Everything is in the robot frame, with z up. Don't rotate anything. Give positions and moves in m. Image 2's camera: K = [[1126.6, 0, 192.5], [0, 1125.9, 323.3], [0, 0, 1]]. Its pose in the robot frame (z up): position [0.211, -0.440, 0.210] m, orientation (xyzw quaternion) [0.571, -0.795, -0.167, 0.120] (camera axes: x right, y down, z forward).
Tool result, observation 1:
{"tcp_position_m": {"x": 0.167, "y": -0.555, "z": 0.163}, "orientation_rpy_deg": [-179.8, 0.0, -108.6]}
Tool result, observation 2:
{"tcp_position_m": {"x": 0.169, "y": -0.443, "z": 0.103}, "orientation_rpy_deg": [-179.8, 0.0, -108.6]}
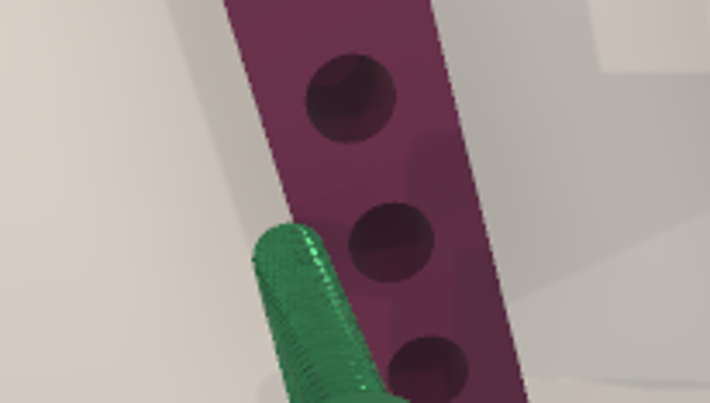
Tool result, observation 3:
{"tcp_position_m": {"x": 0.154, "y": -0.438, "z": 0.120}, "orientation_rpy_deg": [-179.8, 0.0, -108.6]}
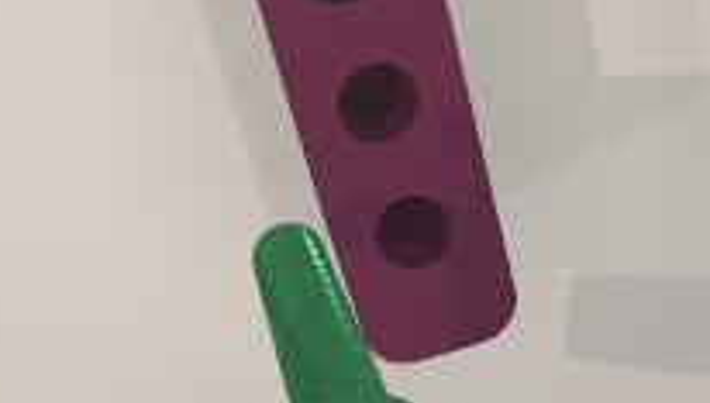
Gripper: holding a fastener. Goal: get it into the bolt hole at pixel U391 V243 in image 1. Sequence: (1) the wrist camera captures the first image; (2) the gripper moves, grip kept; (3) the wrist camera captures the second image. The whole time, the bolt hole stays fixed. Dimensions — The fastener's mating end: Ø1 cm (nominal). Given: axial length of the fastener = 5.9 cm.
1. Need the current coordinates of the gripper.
{"x": 0.154, "y": -0.438, "z": 0.120}
